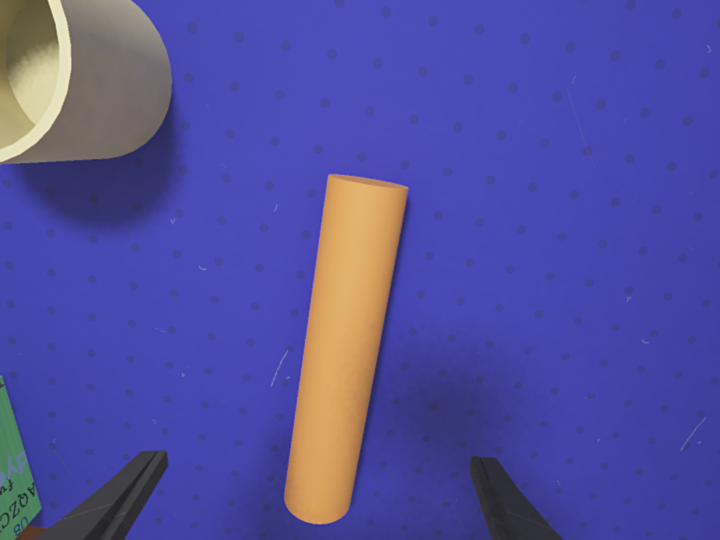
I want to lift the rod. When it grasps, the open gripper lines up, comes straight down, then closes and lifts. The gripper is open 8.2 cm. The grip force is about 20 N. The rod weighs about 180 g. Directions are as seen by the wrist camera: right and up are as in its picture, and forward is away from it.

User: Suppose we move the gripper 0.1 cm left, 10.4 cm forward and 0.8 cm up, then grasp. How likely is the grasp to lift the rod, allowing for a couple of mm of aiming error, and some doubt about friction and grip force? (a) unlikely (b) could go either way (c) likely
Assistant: b

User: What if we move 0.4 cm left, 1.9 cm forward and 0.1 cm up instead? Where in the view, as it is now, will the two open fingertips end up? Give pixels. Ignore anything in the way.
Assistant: [180, 430] and [442, 435]
